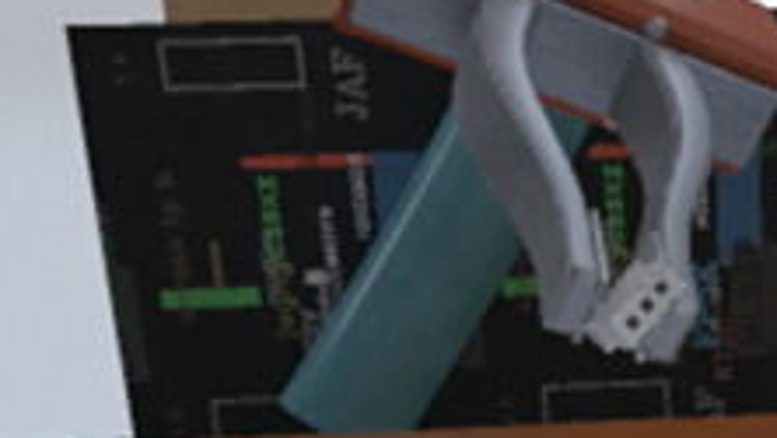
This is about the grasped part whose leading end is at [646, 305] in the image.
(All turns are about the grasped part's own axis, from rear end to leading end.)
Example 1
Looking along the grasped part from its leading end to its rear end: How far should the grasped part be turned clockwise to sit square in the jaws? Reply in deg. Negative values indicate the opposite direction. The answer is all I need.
-27
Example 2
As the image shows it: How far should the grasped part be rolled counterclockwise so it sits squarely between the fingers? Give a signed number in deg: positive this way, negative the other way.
27
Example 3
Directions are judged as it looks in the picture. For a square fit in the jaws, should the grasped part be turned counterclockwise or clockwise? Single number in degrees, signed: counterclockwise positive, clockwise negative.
27
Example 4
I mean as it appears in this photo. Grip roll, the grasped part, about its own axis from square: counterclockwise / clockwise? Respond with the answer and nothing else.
clockwise
